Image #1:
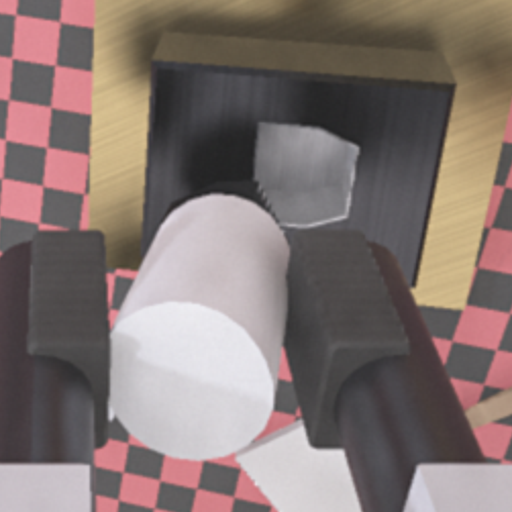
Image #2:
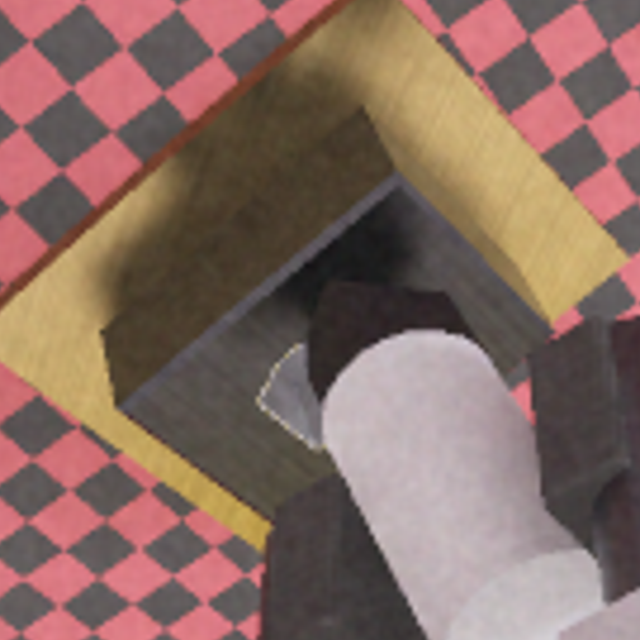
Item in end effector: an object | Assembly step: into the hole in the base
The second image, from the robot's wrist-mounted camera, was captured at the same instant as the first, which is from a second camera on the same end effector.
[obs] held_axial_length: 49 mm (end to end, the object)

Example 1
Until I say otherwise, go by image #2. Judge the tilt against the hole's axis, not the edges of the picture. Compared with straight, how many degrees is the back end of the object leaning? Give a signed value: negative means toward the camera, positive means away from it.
+3°

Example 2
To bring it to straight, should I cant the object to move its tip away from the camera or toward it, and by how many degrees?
Tip away from the camera, 3°

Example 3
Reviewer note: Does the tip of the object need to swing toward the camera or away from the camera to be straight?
The tip needs to swing 3° away from the camera.

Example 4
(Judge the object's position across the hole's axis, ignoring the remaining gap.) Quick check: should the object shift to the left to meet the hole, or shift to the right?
It should shift to the left.

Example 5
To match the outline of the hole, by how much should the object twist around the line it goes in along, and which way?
Clockwise, 32°.

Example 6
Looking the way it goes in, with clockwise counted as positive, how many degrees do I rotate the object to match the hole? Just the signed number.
+32

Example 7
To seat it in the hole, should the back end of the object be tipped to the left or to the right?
left

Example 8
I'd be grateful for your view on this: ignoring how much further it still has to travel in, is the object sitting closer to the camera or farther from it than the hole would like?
closer
